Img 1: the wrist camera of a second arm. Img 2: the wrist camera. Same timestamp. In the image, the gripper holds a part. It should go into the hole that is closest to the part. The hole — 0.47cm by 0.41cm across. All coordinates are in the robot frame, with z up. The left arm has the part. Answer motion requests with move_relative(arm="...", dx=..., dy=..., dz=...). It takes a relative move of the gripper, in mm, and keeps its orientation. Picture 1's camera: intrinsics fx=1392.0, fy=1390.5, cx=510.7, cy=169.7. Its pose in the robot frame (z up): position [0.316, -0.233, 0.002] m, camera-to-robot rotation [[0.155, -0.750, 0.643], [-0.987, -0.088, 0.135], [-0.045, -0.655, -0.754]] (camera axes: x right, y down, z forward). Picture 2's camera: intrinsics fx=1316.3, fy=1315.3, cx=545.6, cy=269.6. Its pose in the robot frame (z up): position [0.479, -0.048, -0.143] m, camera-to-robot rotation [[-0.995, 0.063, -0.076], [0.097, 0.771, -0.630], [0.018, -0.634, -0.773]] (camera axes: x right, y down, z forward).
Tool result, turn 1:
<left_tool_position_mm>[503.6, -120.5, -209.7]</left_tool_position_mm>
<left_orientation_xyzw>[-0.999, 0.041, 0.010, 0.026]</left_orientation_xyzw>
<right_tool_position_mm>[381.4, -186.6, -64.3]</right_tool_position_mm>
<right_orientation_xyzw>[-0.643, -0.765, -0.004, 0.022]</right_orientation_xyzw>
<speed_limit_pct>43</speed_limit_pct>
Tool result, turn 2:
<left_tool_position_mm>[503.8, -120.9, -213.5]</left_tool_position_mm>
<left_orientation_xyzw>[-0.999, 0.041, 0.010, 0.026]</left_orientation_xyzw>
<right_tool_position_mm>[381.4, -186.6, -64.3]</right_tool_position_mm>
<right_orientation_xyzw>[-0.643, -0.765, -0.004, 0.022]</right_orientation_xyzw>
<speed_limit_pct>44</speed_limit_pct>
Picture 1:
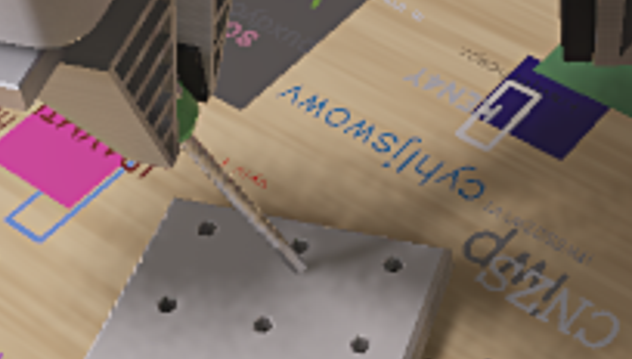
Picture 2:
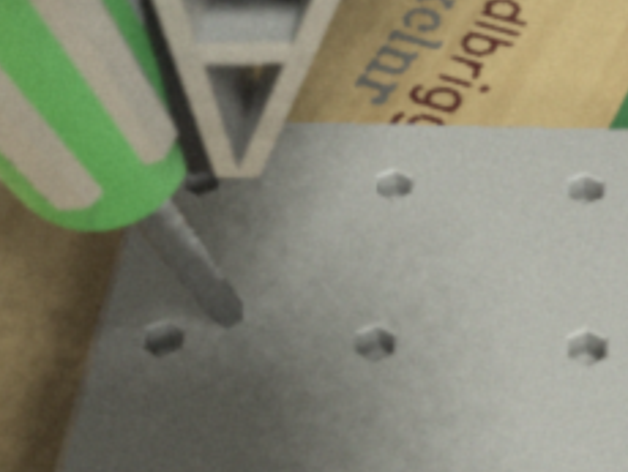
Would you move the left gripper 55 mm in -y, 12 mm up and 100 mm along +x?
move_relative(arm="left", dx=100.0, dy=-55.0, dz=12.0)
